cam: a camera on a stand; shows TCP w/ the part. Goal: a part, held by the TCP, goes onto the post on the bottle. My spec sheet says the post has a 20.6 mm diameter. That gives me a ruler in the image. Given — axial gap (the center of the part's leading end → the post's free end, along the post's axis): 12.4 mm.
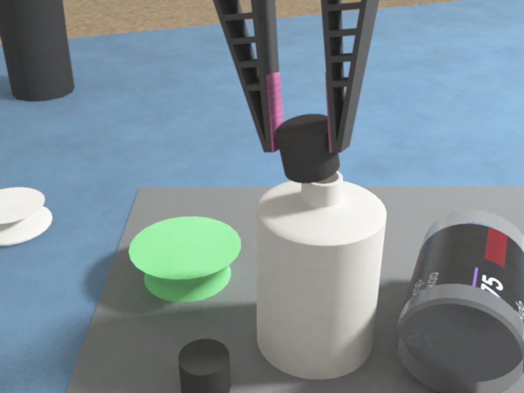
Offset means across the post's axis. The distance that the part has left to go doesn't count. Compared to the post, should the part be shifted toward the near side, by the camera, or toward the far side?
Toward the far side, 16.3 mm.
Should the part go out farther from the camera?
Yes
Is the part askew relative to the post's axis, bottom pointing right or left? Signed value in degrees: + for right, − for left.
11
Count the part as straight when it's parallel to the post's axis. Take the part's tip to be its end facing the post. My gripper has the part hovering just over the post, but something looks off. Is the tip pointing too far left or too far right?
Too far right.
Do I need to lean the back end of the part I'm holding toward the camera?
No.
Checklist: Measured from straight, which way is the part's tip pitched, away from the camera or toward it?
The tip is pitched 4° away from the camera.
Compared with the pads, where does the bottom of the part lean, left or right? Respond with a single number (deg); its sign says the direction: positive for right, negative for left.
0
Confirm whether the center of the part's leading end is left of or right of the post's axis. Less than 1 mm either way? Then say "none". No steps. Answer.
left
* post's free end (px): (322, 175)
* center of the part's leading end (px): (312, 168)
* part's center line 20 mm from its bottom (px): (305, 131)
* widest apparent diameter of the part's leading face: 56 px
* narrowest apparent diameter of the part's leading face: 28 px
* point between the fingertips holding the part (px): (306, 149)
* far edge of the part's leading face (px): (312, 154)
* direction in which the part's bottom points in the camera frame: [0.20, 0.82, 0.53]
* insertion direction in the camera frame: [0.00, 0.87, 0.49]
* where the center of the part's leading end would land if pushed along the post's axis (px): (311, 191)
